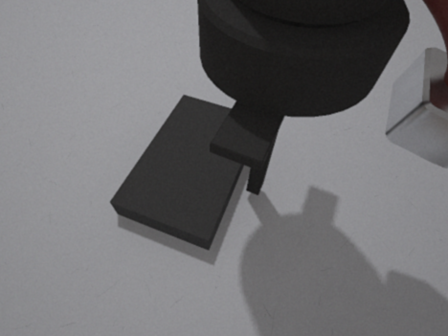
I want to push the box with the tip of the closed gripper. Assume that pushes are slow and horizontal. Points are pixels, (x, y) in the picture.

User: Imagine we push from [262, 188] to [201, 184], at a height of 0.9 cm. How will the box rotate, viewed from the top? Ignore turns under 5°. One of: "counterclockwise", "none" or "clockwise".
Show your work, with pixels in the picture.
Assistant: In the picture, it goes mostly left.
The center of mass is at [194, 162].
The push's line passes below the center of mass.
Pushing left, below the center of mass, turns it clockwise.
Answer: clockwise
